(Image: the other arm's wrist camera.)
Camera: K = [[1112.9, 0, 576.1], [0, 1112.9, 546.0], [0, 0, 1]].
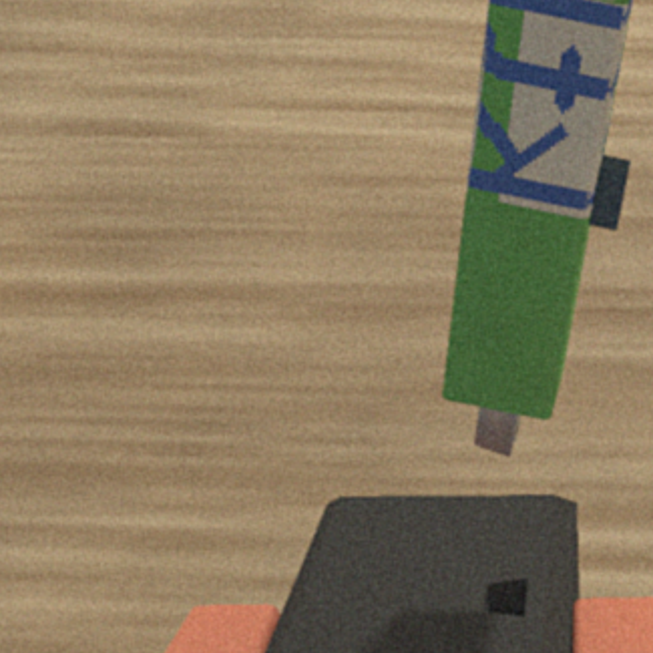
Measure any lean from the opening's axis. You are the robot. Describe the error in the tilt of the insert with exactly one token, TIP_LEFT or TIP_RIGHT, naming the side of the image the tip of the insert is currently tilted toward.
TIP_LEFT
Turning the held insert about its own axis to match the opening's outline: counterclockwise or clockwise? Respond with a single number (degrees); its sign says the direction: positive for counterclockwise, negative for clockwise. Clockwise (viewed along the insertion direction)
4.1
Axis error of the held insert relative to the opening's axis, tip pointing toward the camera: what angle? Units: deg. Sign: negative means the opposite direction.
-1.5
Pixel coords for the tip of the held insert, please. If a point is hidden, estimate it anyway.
(496, 439)
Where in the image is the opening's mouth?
(505, 597)
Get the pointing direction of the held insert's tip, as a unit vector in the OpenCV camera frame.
[-0.17, 0.83, 0.54]
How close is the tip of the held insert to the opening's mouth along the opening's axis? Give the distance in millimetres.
15.7 mm
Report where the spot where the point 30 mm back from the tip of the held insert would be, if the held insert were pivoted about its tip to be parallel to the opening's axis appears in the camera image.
(468, 39)
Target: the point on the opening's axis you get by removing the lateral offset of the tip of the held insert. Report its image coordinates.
(494, 439)
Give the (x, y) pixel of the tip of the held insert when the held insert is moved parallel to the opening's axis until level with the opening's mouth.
(507, 596)
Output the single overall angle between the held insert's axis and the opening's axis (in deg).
11.3°
